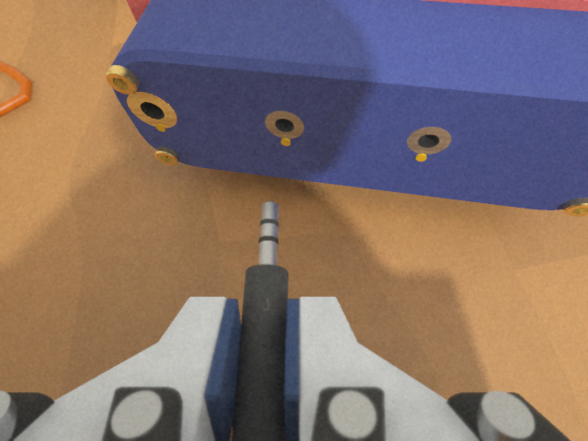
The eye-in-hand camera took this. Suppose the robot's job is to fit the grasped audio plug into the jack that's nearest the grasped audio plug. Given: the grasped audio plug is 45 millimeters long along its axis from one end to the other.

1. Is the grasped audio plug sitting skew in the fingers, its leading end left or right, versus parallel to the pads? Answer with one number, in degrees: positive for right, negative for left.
0.0
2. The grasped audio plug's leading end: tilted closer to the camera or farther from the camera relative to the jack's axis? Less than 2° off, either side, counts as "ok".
farther
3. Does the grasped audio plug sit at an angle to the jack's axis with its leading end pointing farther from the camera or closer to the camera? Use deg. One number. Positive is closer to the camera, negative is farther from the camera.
-6.5
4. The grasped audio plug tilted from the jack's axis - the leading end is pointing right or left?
left
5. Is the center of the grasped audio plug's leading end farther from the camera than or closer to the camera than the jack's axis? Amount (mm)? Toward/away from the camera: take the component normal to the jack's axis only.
farther, 7 mm
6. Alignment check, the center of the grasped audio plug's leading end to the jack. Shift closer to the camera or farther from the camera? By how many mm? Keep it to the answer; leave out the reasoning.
closer, 7 mm
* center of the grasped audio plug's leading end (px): [270, 204]
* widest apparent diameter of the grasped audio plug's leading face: 13 px
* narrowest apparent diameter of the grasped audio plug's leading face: 7 px
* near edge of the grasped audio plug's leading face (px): [271, 201]
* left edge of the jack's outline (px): [275, 122]
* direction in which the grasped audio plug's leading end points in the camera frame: [0.00, -0.85, 0.53]
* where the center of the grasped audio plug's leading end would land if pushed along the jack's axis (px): [283, 148]
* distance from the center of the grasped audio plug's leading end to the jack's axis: 7 mm
